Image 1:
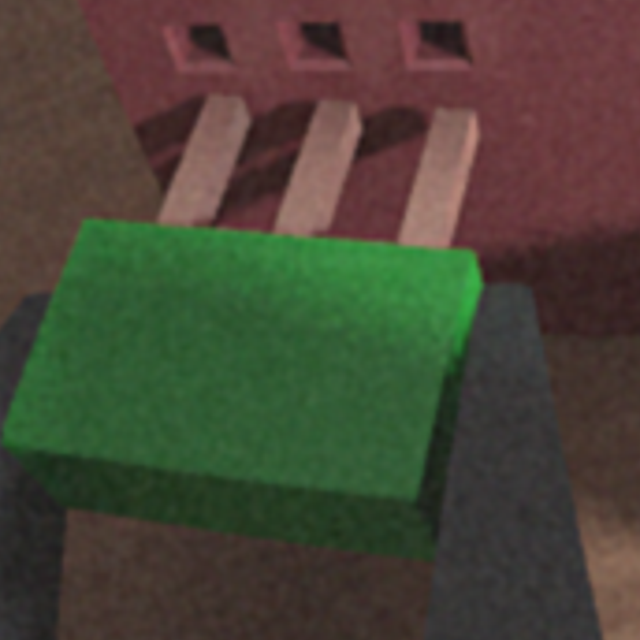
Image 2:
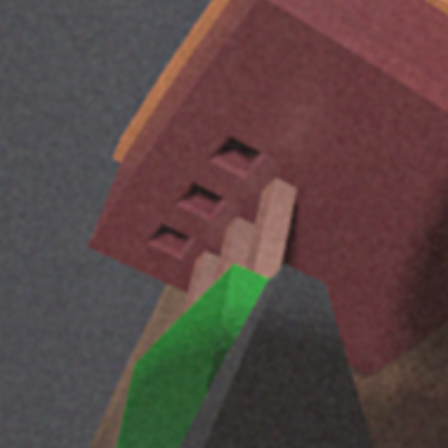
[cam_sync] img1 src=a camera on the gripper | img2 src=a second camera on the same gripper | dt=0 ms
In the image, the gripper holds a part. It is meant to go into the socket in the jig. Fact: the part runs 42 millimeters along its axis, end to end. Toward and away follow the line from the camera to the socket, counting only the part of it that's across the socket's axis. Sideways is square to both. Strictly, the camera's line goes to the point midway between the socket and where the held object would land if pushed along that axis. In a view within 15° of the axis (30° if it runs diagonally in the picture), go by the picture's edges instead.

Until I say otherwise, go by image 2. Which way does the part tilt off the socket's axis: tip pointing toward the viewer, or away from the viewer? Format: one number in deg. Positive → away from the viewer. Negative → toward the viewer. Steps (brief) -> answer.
If it were straight, the part would be seen about 50° from end-on
It's seen about 55° from end-on
Its tail end leans 55 - 50 = 5° away from the viewer, so its tip points toward the viewer
=> -5
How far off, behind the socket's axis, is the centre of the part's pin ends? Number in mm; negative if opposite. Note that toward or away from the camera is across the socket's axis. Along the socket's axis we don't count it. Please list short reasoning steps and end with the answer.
Image 2: tip at (242, 226), socket at (201, 202)
Image 1: tip at (340, 114), socket at (314, 46)
Let g be the gap along the axis, d the offset away from image 2's camera, and s the offset to the right in image 2
s ≈ 7.2 mm
In image 2 it looks 1.8 mm out along the axis: 0.76 g + 0.65 d - 0.02 s = 1.8
In image 1 it looks 4.4 mm across the axis (right is positive): -0.75 d + 0.66 s = 4.4
Solving: g = 2.2 mm, d = 0.5 mm
=> +0.5
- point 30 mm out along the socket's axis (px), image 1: (239, 305)
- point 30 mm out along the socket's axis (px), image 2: (154, 368)
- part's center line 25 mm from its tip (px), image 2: (210, 373)
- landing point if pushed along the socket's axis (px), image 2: (245, 215)
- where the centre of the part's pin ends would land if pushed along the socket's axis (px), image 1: (345, 97)
